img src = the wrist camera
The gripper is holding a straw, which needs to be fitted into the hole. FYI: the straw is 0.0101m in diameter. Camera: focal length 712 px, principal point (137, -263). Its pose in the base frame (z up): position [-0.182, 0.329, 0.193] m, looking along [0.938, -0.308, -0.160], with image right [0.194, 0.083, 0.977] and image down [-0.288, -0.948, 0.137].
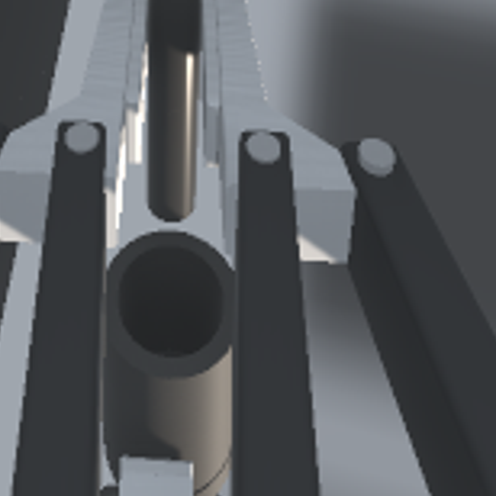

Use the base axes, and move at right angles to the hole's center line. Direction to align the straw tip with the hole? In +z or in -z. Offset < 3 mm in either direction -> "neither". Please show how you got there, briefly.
Move right ≈ 0.2 mm, along [0.14, 0.09, 0.99]
Move away from the camera ≈ -16.0 mm, along [0.99, -0.01, -0.13]
z: 0.2 × 0.99 + -16.0 × -0.13 = 2.3 mm
=> neither
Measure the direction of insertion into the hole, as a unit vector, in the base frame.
[0.00, -1.00, 0.09]
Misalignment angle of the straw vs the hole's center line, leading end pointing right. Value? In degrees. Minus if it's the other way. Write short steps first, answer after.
Leading end at (171, 199)
30 mm back along its center line: (173, 82)
If it were straight, that would be at (172, 82)
The difference has a component of 0.7 px right
At about 5.12 px/mm, that's 0.7 / 5.12 = 0.1 mm
Its back end leans asin(0.1 / 30) = 0° that way
=> 0
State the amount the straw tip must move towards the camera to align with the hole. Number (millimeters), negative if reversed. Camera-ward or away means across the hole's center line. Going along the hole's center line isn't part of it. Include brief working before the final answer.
Leading end at (171, 199), hole at (170, 297)
Gap along the axis ≈ 5.0 mm
Pushed straight in, it lands at (170, 218)
Its miss has a component of 79.2 px away from the camera
Scale that way ≈ 4.95 px/mm
Offset = 79.2 / 4.95 = 16.0 mm
=> 16.0
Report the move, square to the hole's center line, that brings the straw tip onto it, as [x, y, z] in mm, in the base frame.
[-15.8, 0.2, 2.4]
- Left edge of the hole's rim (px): (117, 294)
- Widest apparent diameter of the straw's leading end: 49 px
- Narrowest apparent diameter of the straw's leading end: 44 px
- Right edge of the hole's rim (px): (224, 300)
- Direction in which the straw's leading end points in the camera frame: [0.00, 0.96, 0.29]
